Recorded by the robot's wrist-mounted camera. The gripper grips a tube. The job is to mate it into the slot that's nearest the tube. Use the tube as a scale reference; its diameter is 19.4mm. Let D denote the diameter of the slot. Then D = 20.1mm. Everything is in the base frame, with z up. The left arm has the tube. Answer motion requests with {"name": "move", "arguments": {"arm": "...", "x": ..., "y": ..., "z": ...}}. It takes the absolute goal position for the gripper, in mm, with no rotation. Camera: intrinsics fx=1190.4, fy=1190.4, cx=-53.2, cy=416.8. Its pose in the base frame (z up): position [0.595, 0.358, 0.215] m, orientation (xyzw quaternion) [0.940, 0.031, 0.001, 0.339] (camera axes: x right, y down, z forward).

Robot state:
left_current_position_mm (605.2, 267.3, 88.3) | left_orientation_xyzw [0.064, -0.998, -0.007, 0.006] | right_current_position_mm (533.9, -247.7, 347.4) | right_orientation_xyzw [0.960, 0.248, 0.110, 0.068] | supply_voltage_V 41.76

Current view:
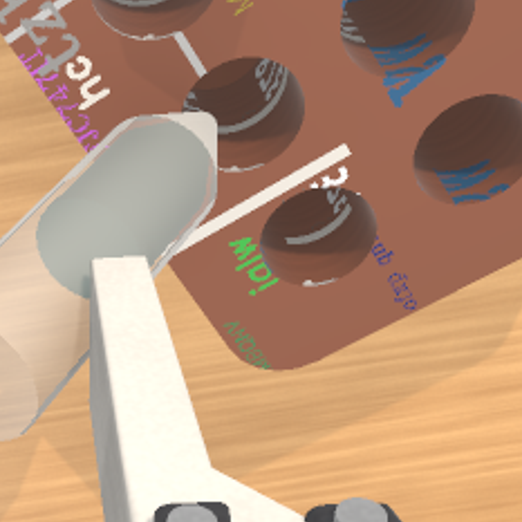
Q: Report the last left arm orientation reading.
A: [0.064, -0.998, -0.007, 0.006]

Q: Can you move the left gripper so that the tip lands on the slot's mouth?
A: {"name": "move", "arguments": {"arm": "left", "x": 612.0, "y": 267.9, "z": 85.2}}
